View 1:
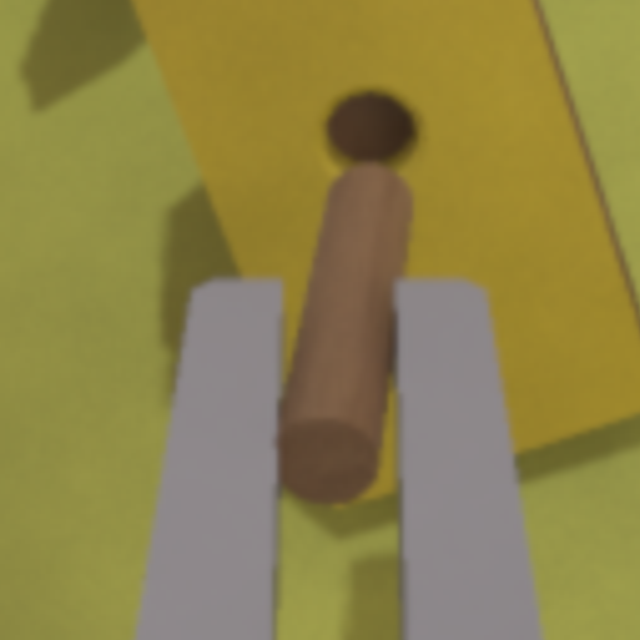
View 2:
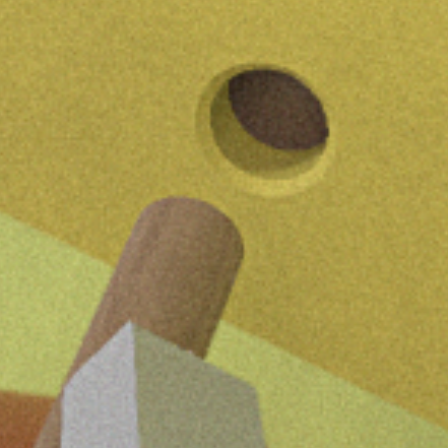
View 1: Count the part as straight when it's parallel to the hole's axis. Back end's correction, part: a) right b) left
a

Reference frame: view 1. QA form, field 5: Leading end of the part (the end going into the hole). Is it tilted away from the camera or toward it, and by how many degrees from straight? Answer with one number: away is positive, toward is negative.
-7.2°

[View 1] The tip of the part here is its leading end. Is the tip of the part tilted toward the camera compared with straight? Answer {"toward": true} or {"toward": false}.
{"toward": true}
